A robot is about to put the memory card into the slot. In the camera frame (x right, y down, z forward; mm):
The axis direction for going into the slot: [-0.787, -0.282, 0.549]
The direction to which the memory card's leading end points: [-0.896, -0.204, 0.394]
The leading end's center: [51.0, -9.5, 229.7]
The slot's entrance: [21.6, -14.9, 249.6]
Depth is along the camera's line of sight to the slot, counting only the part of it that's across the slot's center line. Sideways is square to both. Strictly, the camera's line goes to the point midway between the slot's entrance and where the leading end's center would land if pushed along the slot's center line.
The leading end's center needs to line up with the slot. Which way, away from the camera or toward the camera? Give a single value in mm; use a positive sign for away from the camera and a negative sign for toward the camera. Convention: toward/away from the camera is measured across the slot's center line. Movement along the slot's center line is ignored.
-0.1

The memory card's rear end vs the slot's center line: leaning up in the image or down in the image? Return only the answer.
Up

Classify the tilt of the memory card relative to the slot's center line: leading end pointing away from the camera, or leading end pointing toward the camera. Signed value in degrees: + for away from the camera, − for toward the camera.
-11

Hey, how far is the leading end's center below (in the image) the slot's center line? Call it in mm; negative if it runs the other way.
-4.9
